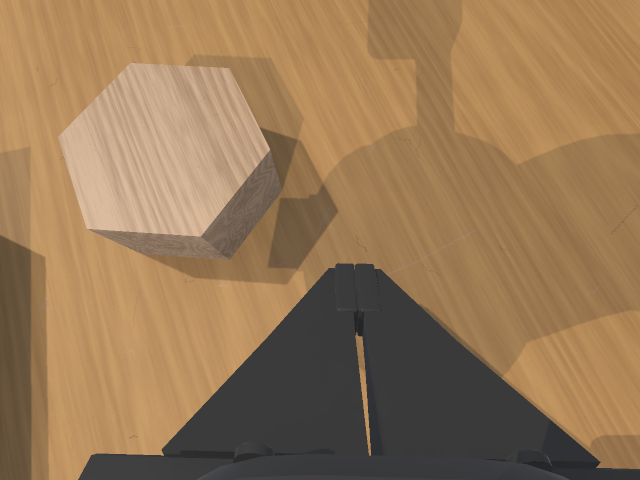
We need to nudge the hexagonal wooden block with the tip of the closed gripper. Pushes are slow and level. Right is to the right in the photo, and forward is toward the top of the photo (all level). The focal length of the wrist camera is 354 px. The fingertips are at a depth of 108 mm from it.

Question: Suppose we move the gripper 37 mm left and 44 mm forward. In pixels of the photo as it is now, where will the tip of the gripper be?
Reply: (241, 146)

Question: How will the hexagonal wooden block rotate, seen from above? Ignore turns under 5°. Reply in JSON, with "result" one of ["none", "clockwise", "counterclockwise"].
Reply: {"result": "counterclockwise"}

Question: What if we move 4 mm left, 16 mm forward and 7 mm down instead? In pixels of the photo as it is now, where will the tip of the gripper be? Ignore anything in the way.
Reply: (340, 231)

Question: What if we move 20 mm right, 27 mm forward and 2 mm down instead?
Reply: (412, 196)

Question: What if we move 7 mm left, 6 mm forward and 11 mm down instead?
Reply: (330, 264)

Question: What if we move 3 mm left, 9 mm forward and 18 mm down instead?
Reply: (340, 259)

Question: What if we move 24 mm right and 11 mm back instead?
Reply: (437, 311)
